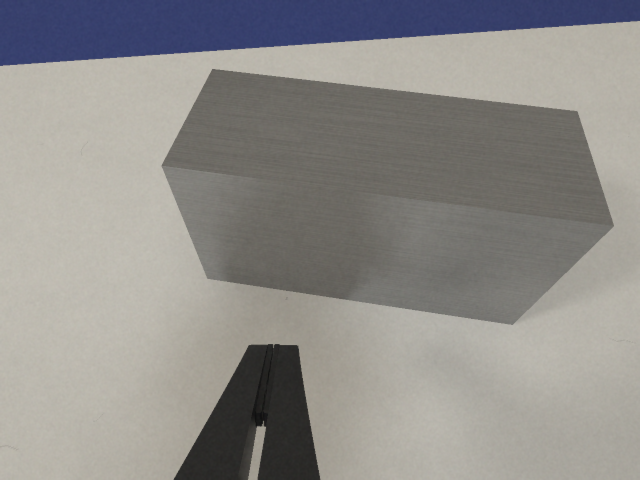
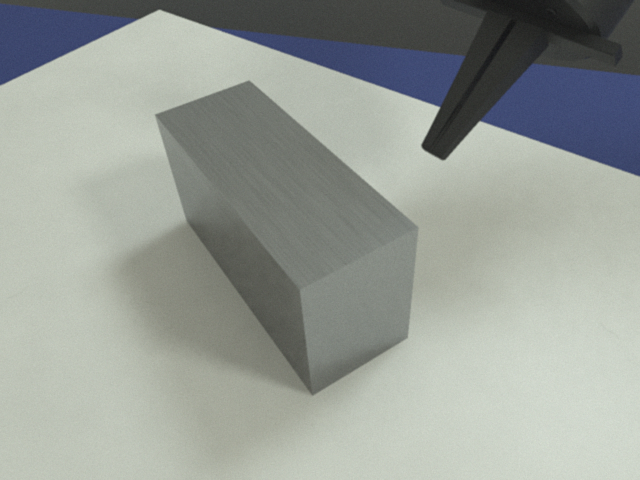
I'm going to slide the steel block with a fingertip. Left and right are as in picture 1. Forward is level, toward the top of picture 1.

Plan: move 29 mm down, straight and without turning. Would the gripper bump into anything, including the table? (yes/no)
no
